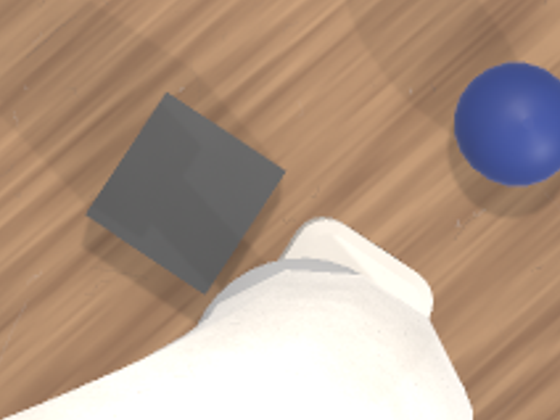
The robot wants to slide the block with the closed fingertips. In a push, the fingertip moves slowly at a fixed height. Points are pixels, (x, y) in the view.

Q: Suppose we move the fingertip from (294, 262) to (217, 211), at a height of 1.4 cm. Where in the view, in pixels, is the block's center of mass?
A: (186, 191)

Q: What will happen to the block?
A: It slides along with almost no turn.
